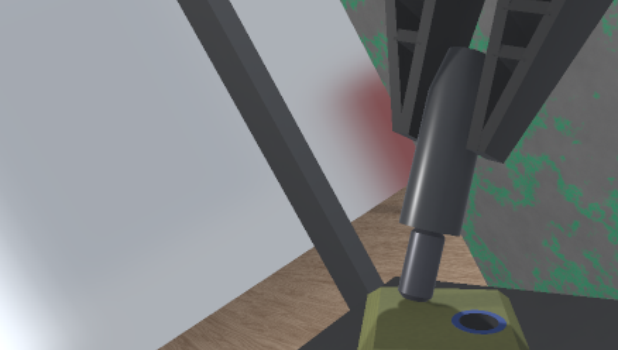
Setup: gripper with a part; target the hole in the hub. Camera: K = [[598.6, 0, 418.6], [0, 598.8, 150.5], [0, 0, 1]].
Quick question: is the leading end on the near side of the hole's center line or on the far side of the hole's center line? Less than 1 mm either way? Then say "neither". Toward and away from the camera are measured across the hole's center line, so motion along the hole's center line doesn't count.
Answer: Far side

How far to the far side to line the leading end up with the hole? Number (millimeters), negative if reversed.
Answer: -5.5

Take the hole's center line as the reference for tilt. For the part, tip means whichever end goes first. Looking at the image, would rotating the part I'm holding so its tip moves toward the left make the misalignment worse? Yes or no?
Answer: Yes

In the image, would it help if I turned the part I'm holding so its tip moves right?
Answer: Yes

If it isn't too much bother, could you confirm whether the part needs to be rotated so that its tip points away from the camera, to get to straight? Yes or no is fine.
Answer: Yes

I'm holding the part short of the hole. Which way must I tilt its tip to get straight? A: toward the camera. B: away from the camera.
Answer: B

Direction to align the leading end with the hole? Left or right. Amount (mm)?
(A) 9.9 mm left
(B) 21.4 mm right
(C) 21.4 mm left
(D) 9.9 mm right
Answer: D
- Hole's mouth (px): (478, 321)
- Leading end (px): (413, 298)
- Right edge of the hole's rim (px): (498, 322)
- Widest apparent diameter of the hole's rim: 40 px
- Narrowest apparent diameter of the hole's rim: 17 px
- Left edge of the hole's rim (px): (458, 320)
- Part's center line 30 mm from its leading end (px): (455, 111)
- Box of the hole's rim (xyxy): [458, 313, 498, 330]
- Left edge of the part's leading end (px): (401, 295)
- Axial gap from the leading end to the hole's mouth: 0.6 mm
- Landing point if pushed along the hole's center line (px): (413, 302)
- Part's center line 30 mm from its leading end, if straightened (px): (420, 105)
